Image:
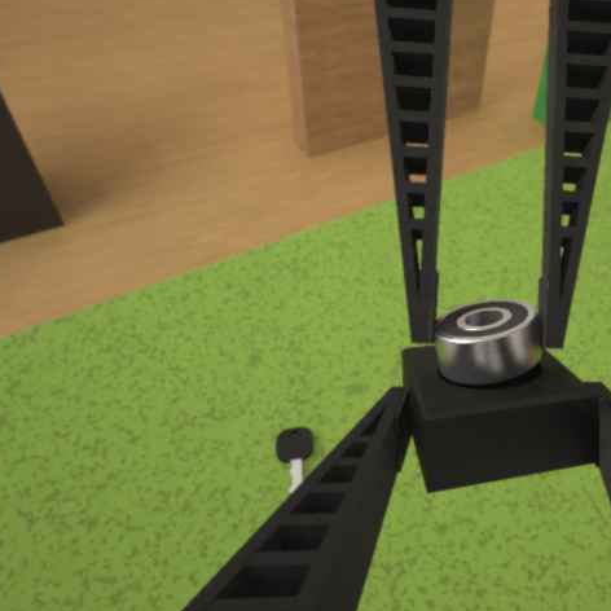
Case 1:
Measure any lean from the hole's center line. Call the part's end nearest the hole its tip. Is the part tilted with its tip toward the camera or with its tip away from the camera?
It's tilted 6.4° with its tip away from the camera.
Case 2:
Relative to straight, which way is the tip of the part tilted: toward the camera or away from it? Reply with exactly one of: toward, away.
away
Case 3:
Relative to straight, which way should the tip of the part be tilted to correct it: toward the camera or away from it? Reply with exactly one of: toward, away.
toward
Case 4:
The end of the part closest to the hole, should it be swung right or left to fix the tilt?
It should be swung left.
